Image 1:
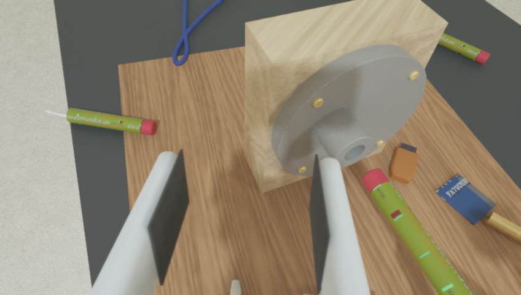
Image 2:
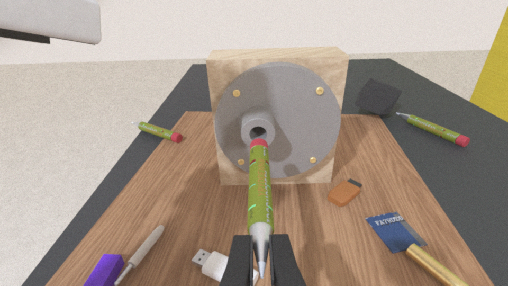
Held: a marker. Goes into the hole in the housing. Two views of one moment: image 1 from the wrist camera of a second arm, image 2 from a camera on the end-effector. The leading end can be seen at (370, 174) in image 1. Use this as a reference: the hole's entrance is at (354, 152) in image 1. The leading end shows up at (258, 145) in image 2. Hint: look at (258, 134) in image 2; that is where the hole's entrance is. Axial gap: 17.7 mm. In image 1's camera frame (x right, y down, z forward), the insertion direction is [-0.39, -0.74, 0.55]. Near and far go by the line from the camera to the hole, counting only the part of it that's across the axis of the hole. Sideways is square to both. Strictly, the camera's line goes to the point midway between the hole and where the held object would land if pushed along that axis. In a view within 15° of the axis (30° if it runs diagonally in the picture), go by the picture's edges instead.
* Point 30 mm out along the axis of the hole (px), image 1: (382, 191)
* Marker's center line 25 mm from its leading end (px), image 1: (395, 209)
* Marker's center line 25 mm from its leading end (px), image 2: (259, 164)
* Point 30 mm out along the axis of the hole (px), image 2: (258, 154)
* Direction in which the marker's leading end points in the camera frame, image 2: [0.00, -0.51, 0.86]
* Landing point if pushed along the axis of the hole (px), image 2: (258, 134)
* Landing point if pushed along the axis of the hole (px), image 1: (355, 152)
